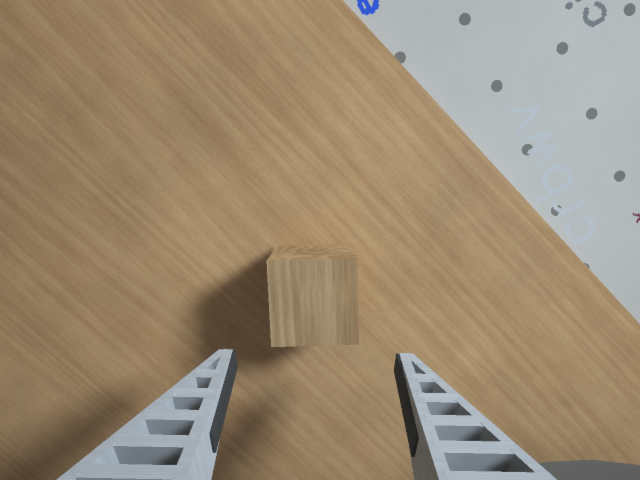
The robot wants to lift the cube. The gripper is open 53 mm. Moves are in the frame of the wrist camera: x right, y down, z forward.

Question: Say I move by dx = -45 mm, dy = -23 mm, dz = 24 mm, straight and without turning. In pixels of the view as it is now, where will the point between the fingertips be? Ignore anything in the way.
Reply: [204, 284]

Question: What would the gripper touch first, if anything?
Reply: The cube
